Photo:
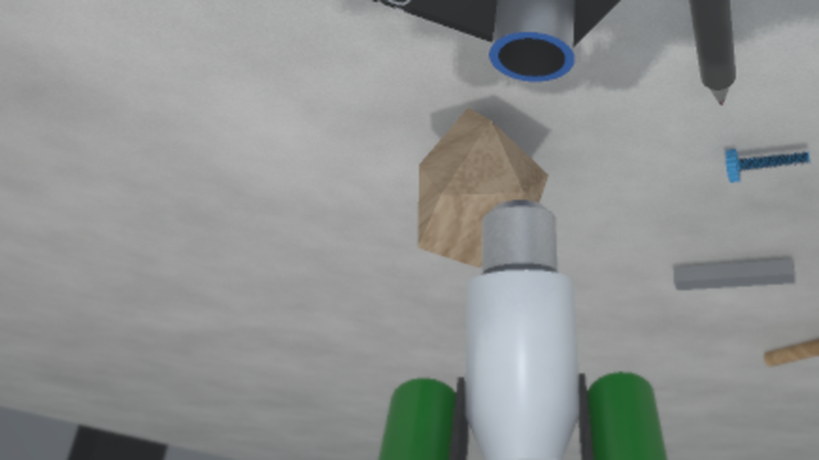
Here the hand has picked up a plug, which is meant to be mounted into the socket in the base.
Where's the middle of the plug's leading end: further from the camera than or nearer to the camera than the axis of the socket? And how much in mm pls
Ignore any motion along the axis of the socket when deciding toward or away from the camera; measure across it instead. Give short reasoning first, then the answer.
Tip at (518, 208), socket at (531, 57)
Gap along the axis ≈ 34.6 mm
Pushed straight in, it lands at (531, 53)
Its miss has a component of 4.3 px nearer to the camera
Scale that way ≈ 2.82 px/mm
Offset = 4.3 / 2.82 = 1.5 mm
=> 1.5 mm nearer
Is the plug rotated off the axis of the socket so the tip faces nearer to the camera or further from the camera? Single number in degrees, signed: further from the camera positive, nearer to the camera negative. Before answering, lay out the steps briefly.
If it were straight, the plug would be seen about 66° from end-on
It's seen about 70° from end-on
Its tail end leans 70 - 66 = 4° further from the camera, so its tip points nearer to the camera
=> -4
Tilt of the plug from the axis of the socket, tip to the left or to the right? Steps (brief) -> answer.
Tip at (518, 208)
30 mm back along its center line: (522, 380)
If it were straight, that would be at (505, 377)
The difference has a component of 16.9 px to the right
At about 6.09 px/mm, that's 16.9 / 6.09 = 2.8 mm
Its tail end leans asin(2.8 / 30) = 5° that way, so its tip points to the left
=> left
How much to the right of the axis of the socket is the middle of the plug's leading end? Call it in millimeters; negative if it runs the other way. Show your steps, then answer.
Tip at (518, 208), socket at (531, 57)
Gap along the axis ≈ 34.6 mm
Pushed straight in, it lands at (531, 53)
Its miss has a component of 1.1 px to the left
Scale that way ≈ 4.89 px/mm
Offset = 1.1 / 4.89 = 0.2 mm
=> -0.2
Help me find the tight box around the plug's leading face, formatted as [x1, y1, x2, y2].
[493, 199, 544, 217]
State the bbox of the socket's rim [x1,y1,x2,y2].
[498, 37, 565, 76]
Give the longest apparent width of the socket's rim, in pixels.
67
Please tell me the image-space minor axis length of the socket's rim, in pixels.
38
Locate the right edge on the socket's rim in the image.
(565, 60)
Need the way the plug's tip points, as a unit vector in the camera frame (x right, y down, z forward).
[-0.03, -0.90, 0.44]
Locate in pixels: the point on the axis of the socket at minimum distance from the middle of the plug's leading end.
(519, 212)
